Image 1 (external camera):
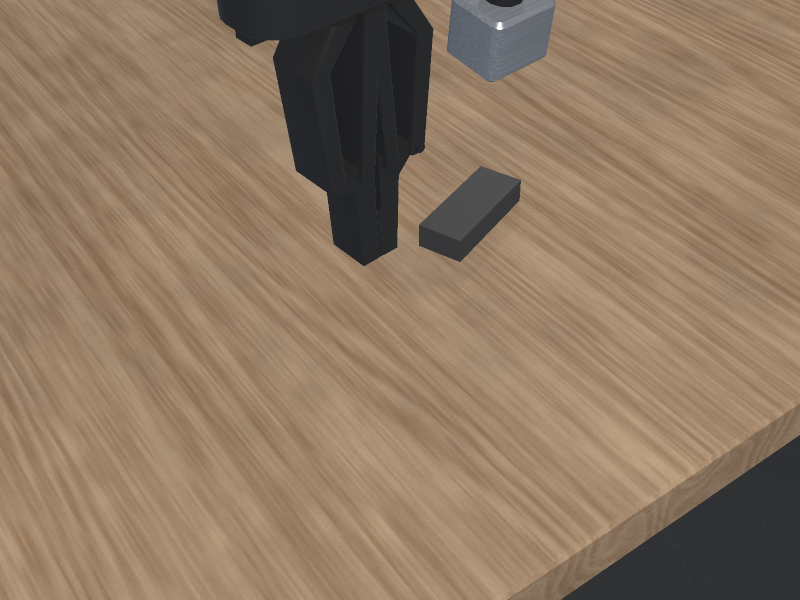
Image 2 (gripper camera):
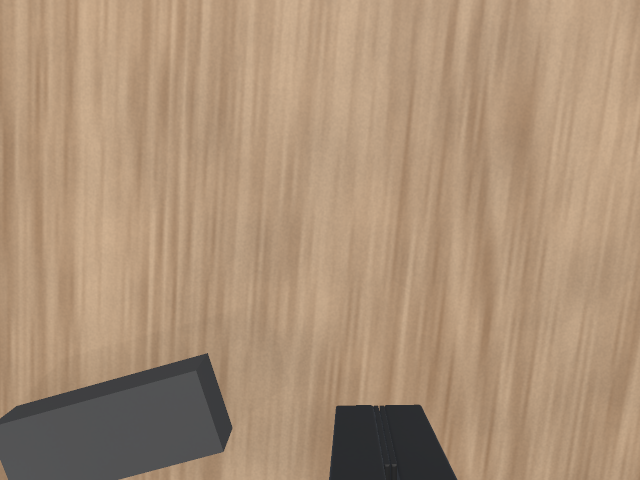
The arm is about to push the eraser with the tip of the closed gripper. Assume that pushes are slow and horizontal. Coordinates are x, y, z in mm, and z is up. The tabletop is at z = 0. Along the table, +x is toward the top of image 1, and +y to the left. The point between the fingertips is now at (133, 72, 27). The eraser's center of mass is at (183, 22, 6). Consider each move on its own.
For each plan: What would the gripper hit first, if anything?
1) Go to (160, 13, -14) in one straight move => The eraser
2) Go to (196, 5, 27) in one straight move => Nothing
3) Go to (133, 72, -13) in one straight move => The table
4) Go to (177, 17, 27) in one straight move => Nothing
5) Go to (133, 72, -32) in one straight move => The table
